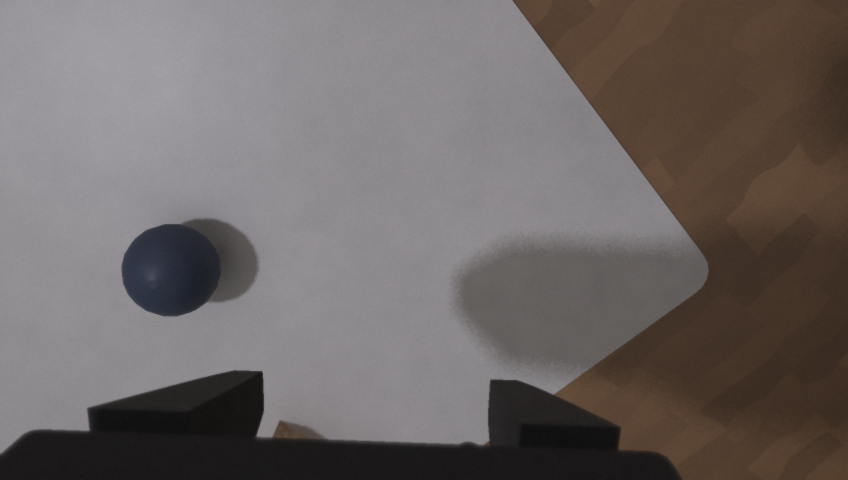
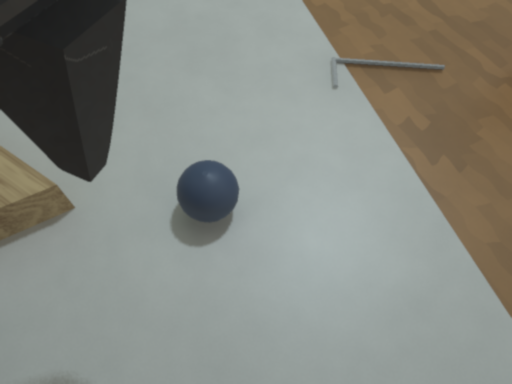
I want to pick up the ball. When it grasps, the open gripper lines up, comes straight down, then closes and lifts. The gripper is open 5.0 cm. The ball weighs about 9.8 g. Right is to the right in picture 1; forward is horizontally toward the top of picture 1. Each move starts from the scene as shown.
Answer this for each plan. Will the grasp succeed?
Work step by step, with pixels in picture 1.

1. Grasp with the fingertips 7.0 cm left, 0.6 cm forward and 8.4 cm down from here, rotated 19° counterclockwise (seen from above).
Open fingertips: [129, 282] and [262, 241]
Their height above the table: 1.1 cm
Way in: clear.
The fingers overlap it by 2.1 cm from their tips.
Width at the pads: 3.0 cm
Once gripped, the pads press on it head-on.
Weight: about 9.8 g
Center of mass: [172, 269], 0.1 cm horizontally from the middle of where it's gripped
The pads can hold that.
Answer: Yes.

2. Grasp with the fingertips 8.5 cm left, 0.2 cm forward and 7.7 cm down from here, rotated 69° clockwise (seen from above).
Open fingertips: [112, 208] and [176, 341]
Their height above the table: 1.7 cm
Way in: clear.
The fingers overlap it by 1.3 cm from their tips.
Width at the pads: 2.9 cm
Once gripped, the pads press on it about 20° from head-on.
Weight: about 9.8 g
Center of mass: [172, 269], 0.9 cm horizontally from the middle of where it's gripped
The pads can hold that.
Answer: Yes.

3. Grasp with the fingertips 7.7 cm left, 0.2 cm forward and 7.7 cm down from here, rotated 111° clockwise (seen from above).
Open fingertips: [148, 340] and [191, 211]
Their height above the table: 1.7 cm
Way in: clear.
The fingers overlap it by 1.4 cm from their tips.
Width at the pads: 3.0 cm
Once gripped, the pads press on it about 10° from head-on.
Weight: about 9.8 g
Center of mass: [172, 269], 0.0 cm horizontally from the middle of where it's gripped
The pads can hold that.
Answer: Yes.

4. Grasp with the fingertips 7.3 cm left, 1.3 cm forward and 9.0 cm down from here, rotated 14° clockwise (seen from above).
Open fingertips: [122, 217] and [261, 254]
Their height above the table: 0.5 cm
Way in: clear.
The fingers overlap it by 2.6 cm from their tips.
Width at the pads: 3.0 cm
Once gripped, the pads press on it head-on.
Weight: about 9.8 g
Center of mass: [172, 269], 1.0 cm horizontally from the middle of where it's gripped
The pads can hold that.
Answer: Yes.

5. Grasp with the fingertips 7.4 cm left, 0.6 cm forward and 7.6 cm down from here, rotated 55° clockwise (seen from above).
Open fingertips: [128, 207] and [221, 327]
Their height above the table: 1.8 cm
Way in: clear.
The fingers overlap it by 1.3 cm from their tips.
Width at the pads: 3.0 cm
Once gripped, the pads press on it about 10° from head-on.
Weight: about 9.8 g
Center of mass: [172, 269], 0.3 cm horizontally from the middle of where it's gripped
The pads can hold that.
Answer: Yes.
